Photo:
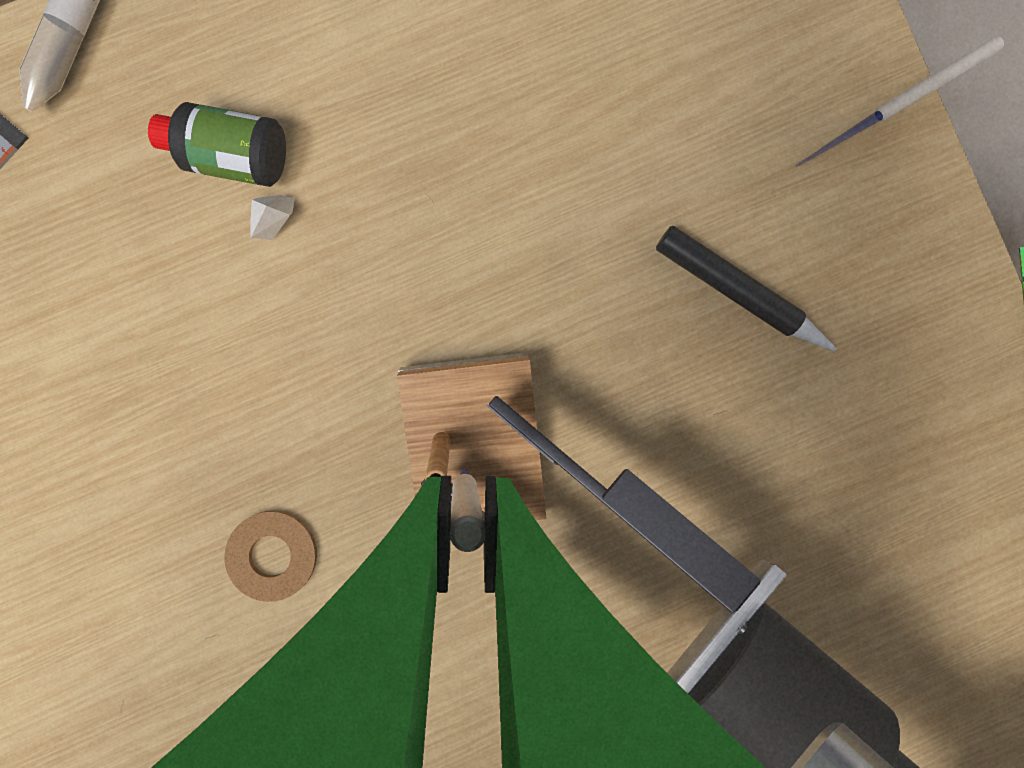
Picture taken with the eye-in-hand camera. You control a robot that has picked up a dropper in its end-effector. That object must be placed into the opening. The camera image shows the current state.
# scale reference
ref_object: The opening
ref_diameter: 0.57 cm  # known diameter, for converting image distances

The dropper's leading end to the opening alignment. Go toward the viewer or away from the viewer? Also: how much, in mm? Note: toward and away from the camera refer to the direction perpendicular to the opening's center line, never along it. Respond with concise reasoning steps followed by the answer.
Leading end at (463, 468), opening at (435, 480)
Gap along the axis ≈ 1.6 mm
Pushed straight in, it lands at (463, 466)
Its miss has a component of 15.5 px toward the viewer
Scale that way ≈ 2.52 px/mm
Offset = 15.5 / 2.52 = 6.2 mm
Final answer: away, 6.2 mm
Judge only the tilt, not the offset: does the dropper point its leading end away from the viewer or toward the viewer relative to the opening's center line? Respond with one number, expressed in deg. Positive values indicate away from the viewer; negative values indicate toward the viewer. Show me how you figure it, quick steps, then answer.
If it were straight, the dropper would be seen about 19° from end-on
It's seen about 6° from end-on
Its back end leans 19 - 6 = 13° toward the viewer, so its leading end points away from the viewer
Final answer: 13
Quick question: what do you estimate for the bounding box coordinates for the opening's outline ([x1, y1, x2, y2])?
[428, 473, 443, 487]
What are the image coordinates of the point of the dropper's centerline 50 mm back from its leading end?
(464, 485)
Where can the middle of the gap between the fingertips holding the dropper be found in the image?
(467, 512)
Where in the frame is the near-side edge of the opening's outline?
(436, 473)
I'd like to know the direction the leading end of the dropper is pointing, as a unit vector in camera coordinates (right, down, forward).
[-0.08, 0.01, 1.00]
